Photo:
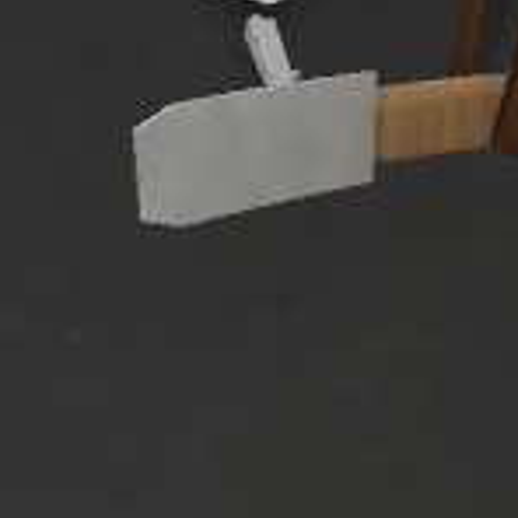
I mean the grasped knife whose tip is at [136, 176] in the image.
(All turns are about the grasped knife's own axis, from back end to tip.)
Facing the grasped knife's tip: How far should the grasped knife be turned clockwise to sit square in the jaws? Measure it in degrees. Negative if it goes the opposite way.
9

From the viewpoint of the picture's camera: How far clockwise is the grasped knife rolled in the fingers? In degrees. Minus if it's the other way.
-9

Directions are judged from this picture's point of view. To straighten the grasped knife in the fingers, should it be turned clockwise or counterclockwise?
Clockwise
